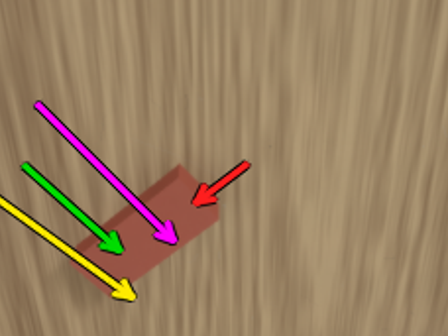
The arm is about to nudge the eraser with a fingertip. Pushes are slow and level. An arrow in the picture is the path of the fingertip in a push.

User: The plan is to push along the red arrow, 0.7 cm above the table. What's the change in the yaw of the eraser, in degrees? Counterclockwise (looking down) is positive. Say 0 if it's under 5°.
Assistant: 0
